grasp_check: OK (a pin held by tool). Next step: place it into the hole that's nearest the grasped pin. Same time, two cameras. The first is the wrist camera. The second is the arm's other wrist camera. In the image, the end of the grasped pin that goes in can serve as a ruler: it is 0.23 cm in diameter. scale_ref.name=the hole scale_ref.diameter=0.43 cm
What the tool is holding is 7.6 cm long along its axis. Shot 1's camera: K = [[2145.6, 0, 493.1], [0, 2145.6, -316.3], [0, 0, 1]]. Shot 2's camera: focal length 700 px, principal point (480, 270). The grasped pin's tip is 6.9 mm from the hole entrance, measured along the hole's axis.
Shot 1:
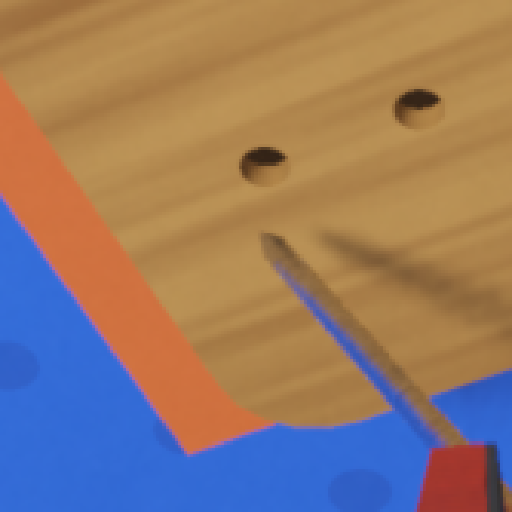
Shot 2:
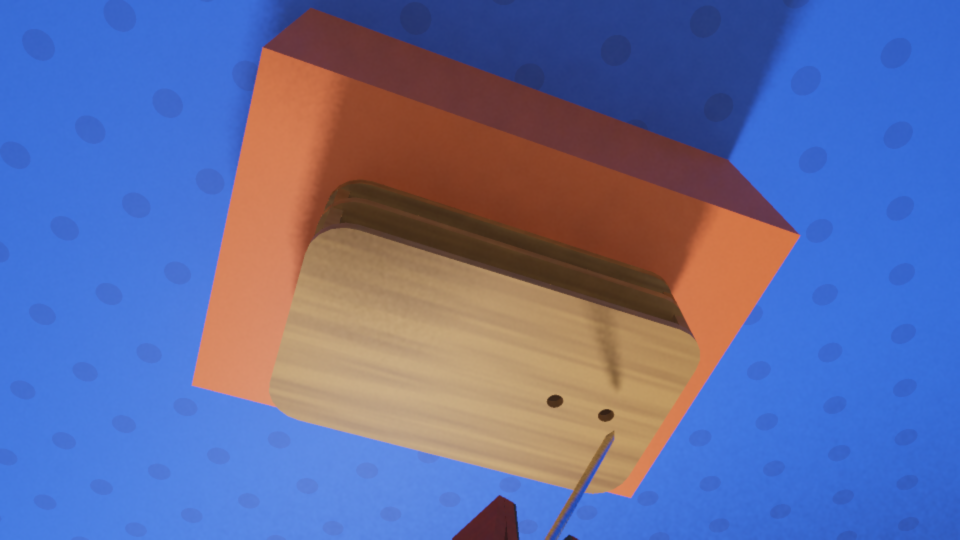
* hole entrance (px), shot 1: (265, 167)
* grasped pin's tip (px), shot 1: (260, 232)
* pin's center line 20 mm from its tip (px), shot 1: (353, 338)
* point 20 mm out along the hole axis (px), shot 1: (247, 341)
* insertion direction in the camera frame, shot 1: [-0.03, -0.47, 0.88]
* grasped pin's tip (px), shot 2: (614, 431)
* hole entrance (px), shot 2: (606, 415)
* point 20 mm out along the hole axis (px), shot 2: (621, 472)
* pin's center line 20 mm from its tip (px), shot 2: (586, 478)
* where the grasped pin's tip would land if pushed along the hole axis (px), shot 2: (609, 413)
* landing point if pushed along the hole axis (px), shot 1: (266, 176)

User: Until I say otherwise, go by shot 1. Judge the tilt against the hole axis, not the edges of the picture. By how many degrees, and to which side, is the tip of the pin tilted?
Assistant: 22.2° to the left

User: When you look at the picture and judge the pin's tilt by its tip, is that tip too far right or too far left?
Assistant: The tip is too far left.

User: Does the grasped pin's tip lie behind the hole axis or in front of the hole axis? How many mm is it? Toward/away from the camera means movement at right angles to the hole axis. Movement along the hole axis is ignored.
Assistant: 1.1 mm behind

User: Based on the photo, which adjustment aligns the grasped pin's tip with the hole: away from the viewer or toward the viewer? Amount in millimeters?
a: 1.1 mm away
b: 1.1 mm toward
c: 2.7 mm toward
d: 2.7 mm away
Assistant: b

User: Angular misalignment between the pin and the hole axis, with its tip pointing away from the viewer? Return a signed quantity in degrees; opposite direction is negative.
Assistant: 20.1

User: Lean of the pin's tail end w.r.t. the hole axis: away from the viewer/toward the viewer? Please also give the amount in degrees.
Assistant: 20.1° toward
